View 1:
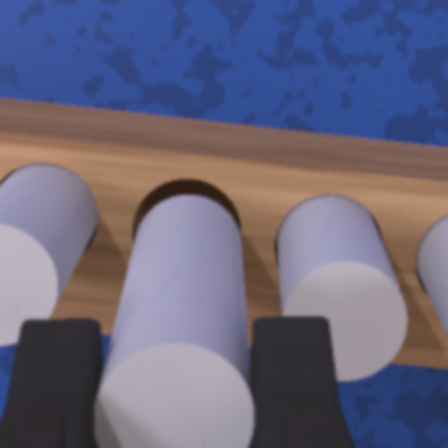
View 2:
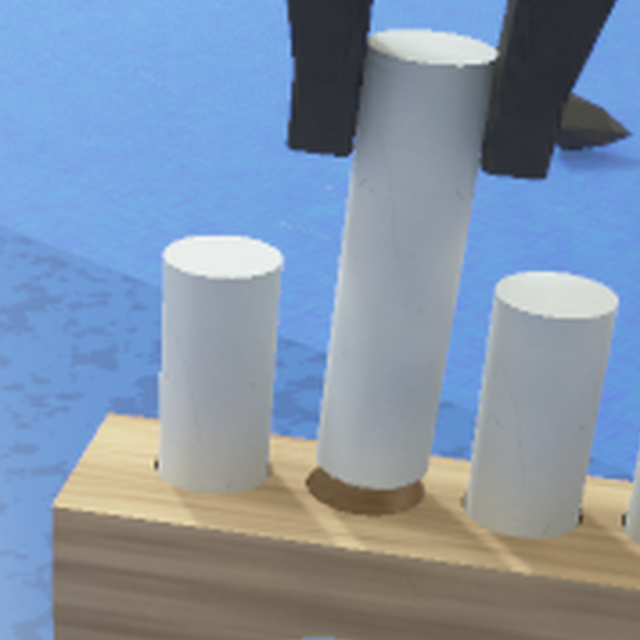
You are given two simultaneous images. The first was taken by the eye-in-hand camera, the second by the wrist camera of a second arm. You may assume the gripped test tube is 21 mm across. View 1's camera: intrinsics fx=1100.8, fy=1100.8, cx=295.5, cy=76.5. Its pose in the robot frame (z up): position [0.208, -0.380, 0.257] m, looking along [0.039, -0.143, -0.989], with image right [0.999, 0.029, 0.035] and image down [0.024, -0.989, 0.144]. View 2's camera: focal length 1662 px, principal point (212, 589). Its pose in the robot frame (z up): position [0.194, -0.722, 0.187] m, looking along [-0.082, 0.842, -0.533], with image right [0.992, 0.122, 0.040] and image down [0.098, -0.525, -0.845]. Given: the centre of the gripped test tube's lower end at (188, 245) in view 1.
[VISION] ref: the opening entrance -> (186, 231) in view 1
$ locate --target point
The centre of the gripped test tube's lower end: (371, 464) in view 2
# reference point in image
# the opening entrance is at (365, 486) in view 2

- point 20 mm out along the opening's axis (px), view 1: (180, 262)
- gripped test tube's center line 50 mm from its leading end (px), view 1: (180, 340)
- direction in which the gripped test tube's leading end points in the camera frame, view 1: [-0.07, -0.15, 0.99]
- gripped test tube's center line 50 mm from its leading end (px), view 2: (409, 207)
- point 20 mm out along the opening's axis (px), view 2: (375, 390)
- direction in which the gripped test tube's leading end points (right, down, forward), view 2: [-0.08, 0.84, 0.54]
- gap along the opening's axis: 5.3 mm
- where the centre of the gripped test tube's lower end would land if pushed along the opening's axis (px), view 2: (368, 489)
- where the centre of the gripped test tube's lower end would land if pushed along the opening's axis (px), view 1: (190, 237)
